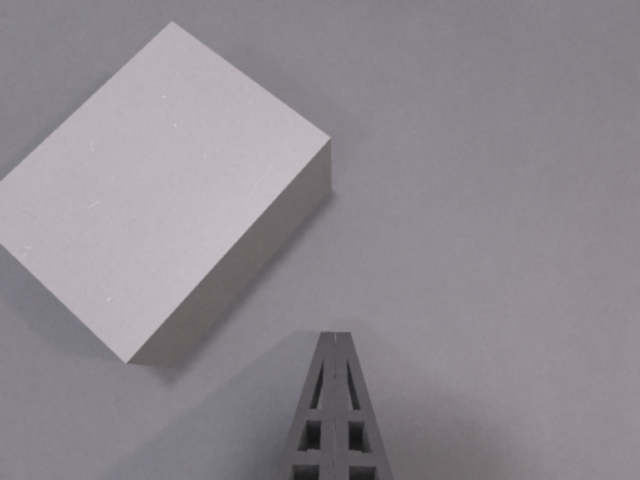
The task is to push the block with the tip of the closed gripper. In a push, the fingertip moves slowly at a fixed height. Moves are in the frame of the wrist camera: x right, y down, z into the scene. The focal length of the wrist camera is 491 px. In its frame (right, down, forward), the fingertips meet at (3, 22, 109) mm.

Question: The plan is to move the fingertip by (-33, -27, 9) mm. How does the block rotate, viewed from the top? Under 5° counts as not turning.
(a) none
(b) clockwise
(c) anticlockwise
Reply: a

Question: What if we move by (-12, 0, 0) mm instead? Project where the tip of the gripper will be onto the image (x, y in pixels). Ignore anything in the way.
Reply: (282, 338)

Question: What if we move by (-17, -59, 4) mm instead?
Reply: (261, 80)

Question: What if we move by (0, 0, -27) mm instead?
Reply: (340, 371)
